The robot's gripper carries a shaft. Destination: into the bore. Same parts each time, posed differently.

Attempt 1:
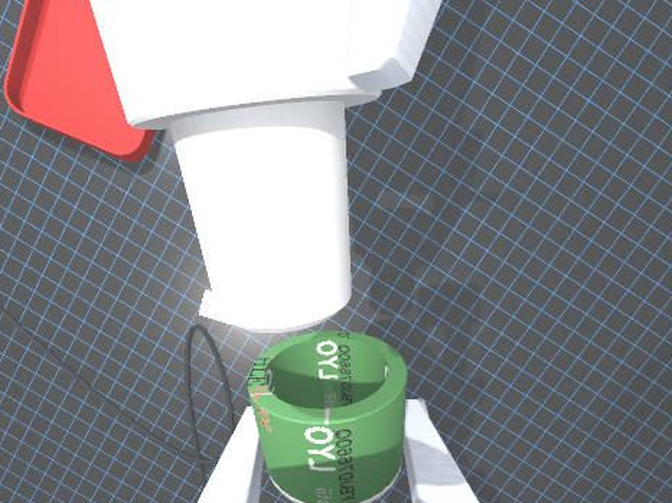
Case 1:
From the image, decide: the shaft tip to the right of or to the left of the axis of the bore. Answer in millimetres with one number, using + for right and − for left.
-7.8
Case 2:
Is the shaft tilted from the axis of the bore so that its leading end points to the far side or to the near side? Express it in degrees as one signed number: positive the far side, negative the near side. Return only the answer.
0
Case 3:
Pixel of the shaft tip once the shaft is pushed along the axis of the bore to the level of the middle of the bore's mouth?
[297, 388]

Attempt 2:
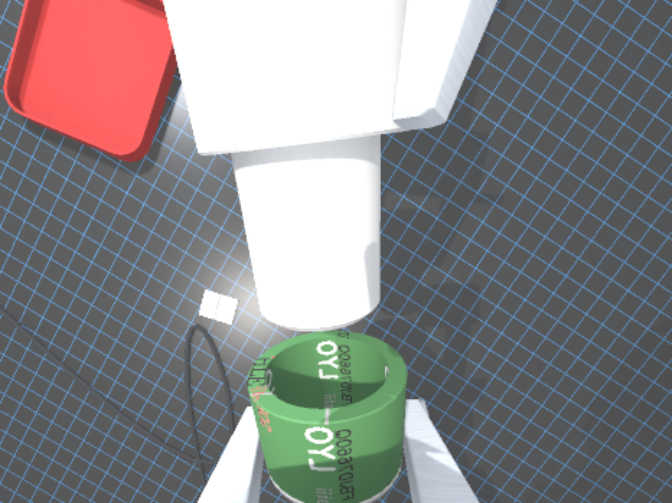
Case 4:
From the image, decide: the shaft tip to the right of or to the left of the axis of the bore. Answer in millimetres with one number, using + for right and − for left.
0.0
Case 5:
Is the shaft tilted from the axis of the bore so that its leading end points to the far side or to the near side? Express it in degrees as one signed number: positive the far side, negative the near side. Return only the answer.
0
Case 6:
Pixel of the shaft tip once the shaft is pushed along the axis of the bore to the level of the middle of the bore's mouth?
[325, 367]

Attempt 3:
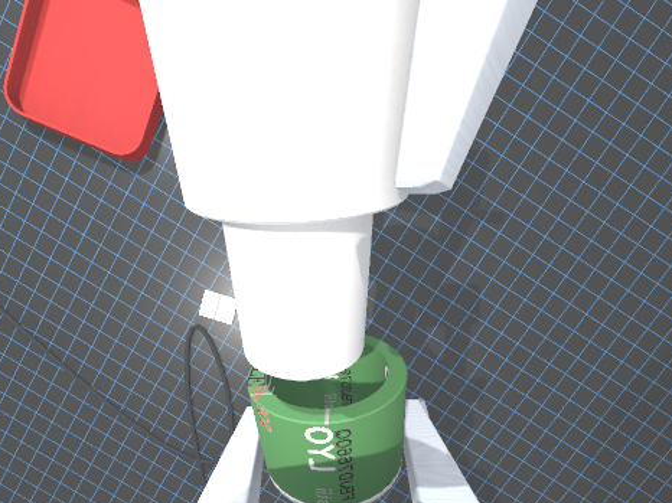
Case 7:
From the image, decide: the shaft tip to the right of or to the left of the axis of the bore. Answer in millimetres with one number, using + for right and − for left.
-4.9
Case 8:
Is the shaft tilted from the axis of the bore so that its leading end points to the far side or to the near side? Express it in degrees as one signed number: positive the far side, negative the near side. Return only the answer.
4
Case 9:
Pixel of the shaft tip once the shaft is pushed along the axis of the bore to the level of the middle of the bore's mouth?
[308, 381]

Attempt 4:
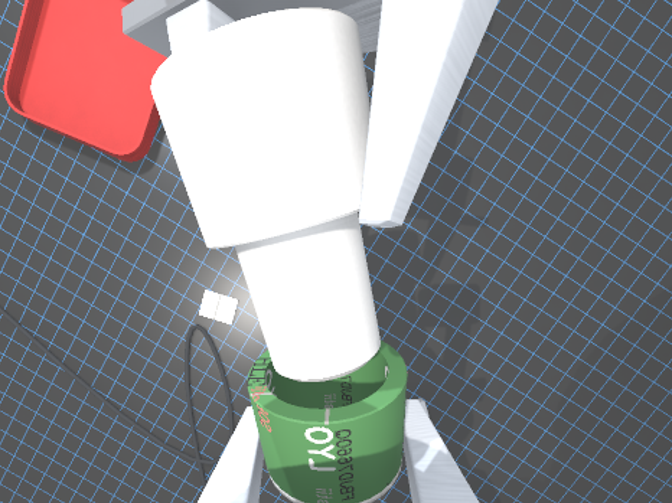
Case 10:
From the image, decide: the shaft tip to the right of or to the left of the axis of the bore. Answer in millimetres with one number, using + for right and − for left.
0.8
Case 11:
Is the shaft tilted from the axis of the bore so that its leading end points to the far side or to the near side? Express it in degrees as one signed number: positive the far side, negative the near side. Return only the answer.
-7
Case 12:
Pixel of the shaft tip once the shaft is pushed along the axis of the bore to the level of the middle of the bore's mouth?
[328, 366]

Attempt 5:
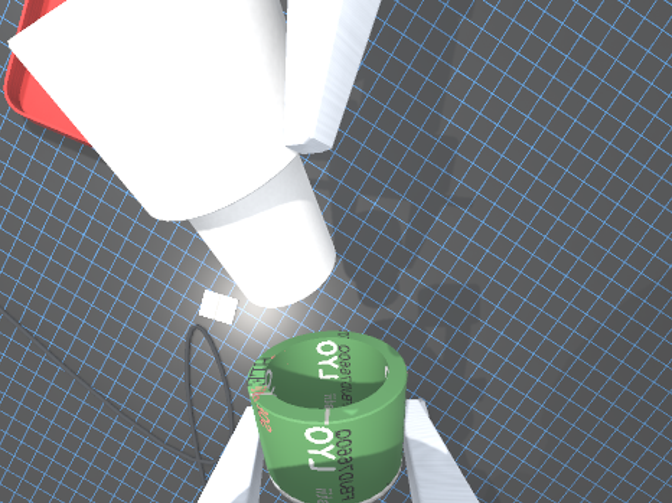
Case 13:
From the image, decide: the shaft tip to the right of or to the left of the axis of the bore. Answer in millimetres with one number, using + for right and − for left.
-6.8
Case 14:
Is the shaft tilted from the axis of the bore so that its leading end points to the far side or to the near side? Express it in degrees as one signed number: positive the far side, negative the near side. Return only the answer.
23
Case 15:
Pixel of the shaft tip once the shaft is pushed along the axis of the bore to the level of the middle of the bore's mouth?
[298, 336]

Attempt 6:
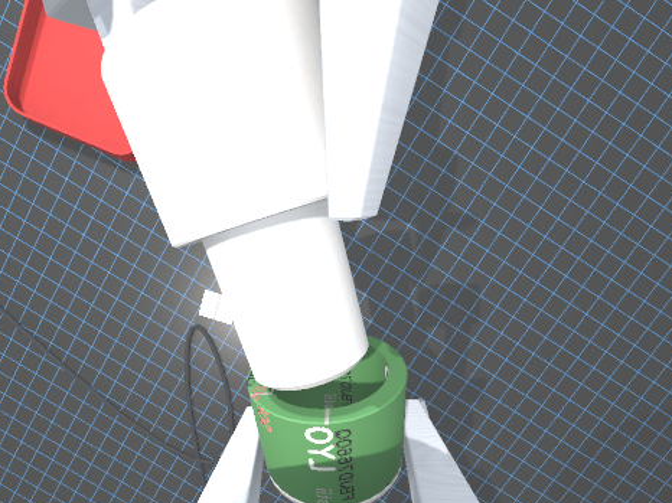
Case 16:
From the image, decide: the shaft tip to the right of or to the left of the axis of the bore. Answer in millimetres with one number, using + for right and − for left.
-3.2
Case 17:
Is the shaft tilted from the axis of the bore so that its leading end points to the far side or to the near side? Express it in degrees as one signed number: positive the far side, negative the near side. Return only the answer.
-10
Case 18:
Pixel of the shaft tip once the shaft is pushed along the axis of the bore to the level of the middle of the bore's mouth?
[314, 383]
